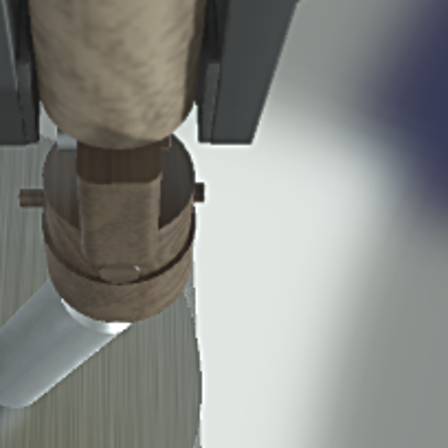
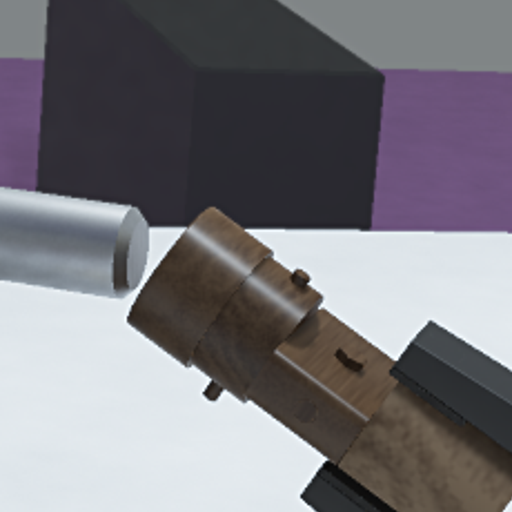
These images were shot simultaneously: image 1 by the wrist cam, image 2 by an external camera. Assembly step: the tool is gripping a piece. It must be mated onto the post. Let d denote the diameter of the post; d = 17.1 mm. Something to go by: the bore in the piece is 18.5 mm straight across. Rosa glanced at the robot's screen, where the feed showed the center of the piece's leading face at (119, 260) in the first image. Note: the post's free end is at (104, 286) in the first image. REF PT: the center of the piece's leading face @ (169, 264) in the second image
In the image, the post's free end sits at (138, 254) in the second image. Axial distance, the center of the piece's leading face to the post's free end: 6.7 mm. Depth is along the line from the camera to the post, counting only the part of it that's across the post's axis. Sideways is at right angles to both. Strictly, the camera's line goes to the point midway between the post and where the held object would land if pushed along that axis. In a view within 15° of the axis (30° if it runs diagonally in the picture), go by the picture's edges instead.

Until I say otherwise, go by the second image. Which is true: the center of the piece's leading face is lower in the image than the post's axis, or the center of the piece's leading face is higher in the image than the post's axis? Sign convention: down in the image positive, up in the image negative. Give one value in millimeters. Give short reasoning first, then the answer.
Leading end at (169, 264), post at (138, 254)
Gap along the axis ≈ 6.7 mm
Pushed straight on, it lands at (134, 259)
Its miss has a component of 4.9 px down in the image
Scale that way ≈ 5.52 px/mm
Offset = 4.9 / 5.52 = 0.9 mm
Answer: 0.9
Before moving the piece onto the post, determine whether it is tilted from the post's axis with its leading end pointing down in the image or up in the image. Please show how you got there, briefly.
Leading end at (169, 264)
50 mm back along its center line: (395, 433)
If it were straight, that would be at (443, 307)
The difference has a component of 132.9 px down in the image
At about 5.72 px/mm, that's 132.9 / 5.72 = 23.2 mm
Its tail end leans asin(23.2 / 50) = 28° that way, so its leading end points up in the image
Answer: up
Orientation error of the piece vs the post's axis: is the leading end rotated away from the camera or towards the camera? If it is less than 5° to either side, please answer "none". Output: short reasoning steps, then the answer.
If it were straight, the piece would be seen about 74° from end-on
It's seen about 82° from end-on
Its tail end leans 82 - 74 = 8° away from the camera, so its leading end points towards the camera
Answer: towards
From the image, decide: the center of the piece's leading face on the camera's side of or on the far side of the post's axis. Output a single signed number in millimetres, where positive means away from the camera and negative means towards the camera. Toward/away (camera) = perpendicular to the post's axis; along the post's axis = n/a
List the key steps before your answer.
The second image: leading end at (169, 264), post at (138, 254)
The first image: leading end at (119, 260), post at (104, 286)
Let g be the gap along the axis, d the offset away from the second image's camera, and s the offset downward in the second image
s ≈ 0.9 mm
In the second image it looks 5.9 mm out along the axis: 0.96 g + 0.28 d = 5.9
In the first image it looks 5.3 mm out along the axis: 0.62 g - 0.72 d - 0.32 s = 5.3
Solving: g = 6.7 mm, d = -2.0 mm
Answer: -2.0
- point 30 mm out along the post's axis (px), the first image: (189, 208)
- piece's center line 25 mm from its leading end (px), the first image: (118, 177)
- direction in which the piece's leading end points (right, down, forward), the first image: [-0.01, 0.47, 0.89]
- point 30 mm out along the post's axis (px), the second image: (298, 279)
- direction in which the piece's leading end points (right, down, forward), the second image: [-0.79, -0.58, 0.19]
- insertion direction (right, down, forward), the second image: [-0.94, -0.13, 0.31]
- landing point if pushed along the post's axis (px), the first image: (102, 276)
